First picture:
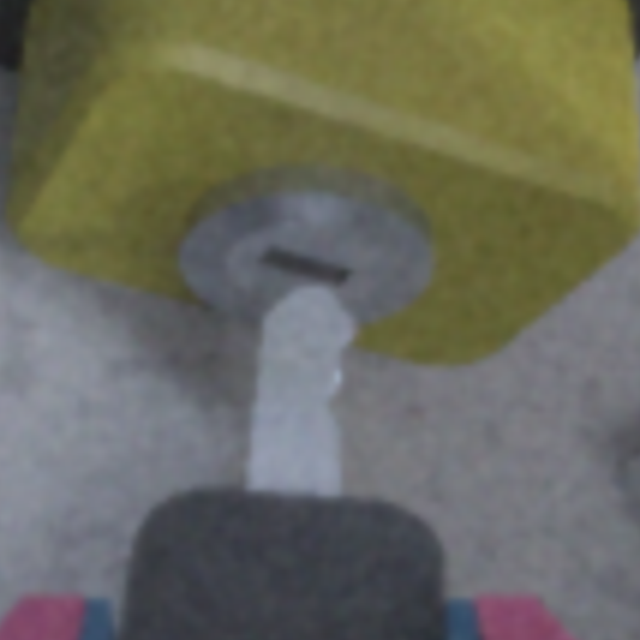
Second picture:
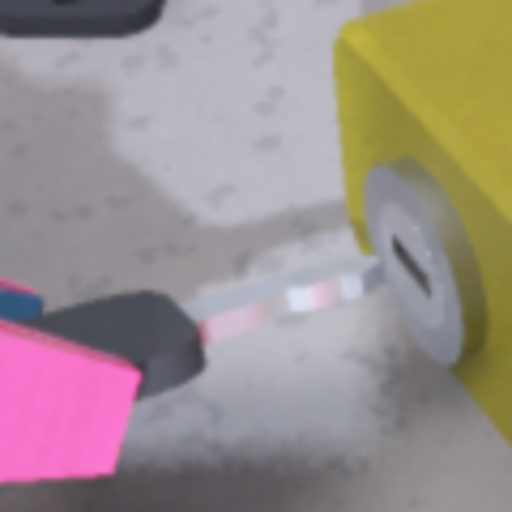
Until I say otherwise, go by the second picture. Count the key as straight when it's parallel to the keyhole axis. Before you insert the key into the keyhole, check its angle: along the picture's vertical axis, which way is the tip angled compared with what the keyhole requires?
Down
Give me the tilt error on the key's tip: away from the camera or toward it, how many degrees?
Toward the camera, 2°
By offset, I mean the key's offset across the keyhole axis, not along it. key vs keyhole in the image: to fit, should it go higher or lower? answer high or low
low
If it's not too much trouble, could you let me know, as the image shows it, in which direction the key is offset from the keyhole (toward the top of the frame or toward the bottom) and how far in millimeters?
Toward the top of the frame, 0.8 mm
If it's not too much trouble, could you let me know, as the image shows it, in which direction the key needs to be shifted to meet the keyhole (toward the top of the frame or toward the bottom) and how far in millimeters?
Toward the bottom of the frame, 0.8 mm
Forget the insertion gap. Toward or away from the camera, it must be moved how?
Away from the camera
